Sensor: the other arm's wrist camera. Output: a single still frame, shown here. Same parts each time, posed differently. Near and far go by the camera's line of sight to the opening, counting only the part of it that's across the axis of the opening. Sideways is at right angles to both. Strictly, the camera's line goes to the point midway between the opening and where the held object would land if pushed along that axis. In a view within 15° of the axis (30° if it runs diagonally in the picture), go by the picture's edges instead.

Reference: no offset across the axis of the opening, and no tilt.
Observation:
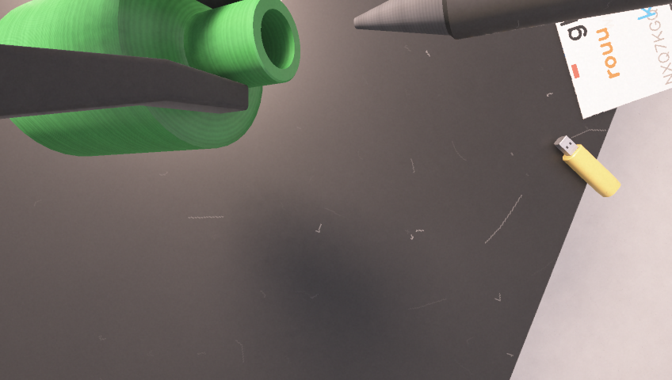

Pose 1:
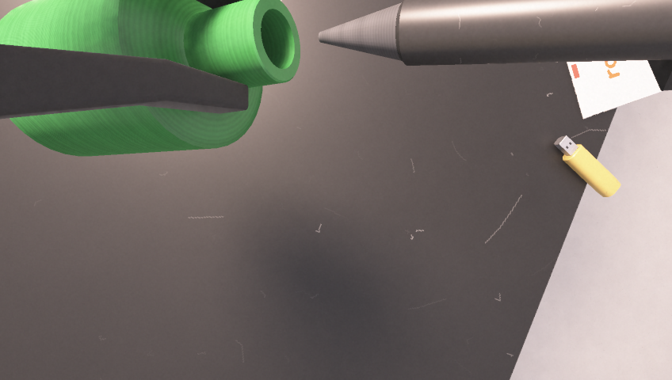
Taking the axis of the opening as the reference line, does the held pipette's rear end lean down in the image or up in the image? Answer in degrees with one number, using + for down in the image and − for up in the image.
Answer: 7
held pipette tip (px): (320, 37)
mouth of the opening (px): (278, 39)
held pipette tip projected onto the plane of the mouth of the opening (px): (281, 45)
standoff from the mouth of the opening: 10.7 mm

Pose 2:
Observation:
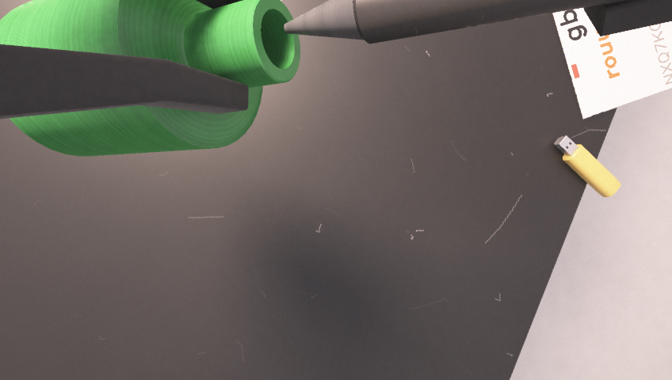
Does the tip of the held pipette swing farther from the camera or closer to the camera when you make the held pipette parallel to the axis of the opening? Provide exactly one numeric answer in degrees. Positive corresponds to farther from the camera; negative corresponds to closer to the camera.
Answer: 4
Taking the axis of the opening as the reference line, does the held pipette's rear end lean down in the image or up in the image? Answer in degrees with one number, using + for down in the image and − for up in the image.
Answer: 1
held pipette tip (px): (286, 28)
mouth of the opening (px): (278, 39)
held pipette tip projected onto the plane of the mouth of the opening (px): (284, 28)
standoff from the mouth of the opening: 0.5 mm

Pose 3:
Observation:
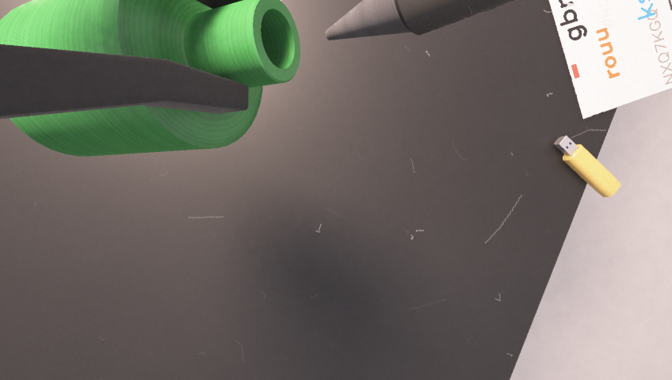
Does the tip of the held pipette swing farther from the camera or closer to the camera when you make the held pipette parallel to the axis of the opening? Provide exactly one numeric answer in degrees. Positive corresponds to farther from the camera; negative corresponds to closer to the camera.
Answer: -6
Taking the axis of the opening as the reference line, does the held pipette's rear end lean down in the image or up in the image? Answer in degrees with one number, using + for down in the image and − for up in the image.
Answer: -9
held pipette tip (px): (328, 35)
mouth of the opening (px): (278, 39)
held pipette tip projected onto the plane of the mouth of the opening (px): (281, 44)
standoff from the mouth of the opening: 12.6 mm
